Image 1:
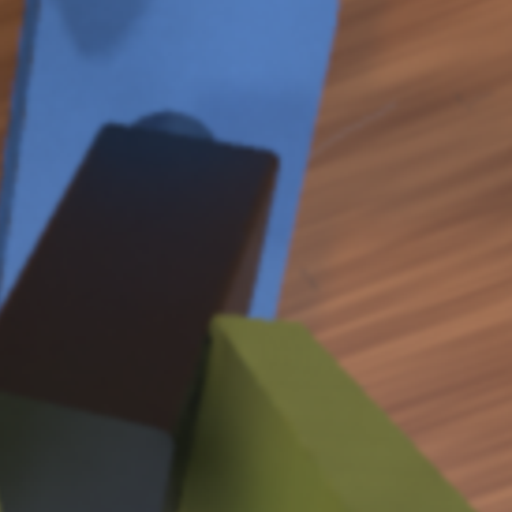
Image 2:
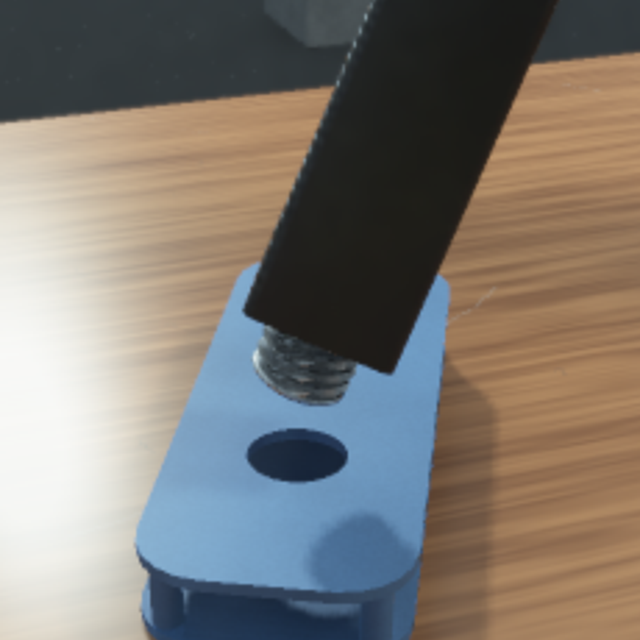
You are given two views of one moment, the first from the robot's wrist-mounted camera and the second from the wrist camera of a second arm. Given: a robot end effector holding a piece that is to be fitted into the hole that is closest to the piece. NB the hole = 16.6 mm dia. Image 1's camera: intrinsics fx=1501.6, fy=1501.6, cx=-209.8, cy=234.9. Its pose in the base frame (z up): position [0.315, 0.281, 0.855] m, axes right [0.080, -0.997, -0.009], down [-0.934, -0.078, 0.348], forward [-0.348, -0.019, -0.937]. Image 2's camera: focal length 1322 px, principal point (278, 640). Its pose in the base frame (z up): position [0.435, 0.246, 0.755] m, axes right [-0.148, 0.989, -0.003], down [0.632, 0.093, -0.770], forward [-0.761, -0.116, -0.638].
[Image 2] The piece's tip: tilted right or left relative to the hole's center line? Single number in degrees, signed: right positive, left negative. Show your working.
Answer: Tip at (297, 378)
50 mm back along its center line: (431, 69)
If it were straight, that would be at (300, 39)
The difference has a component of 131.7 px right
At about 7.57 px/mm, that's 131.7 / 7.57 = 17.4 mm
Its tail end leans asin(17.4 / 50) = 20° that way, so its tip points left
Answer: -20
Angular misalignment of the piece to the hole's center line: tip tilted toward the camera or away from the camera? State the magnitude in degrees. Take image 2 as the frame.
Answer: Away, 2 deg
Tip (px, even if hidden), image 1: (186, 194)
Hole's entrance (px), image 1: (163, 164)
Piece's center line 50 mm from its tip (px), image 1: (129, 320)
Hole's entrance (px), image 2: (297, 454)
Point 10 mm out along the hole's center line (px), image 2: (297, 400)
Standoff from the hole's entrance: 14.0 mm
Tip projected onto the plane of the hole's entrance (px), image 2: (297, 454)
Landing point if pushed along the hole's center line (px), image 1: (163, 164)
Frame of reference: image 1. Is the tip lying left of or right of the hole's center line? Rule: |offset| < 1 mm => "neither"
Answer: neither
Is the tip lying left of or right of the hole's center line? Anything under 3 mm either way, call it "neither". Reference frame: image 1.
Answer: neither
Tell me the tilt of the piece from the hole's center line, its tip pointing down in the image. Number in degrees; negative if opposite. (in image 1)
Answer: 1
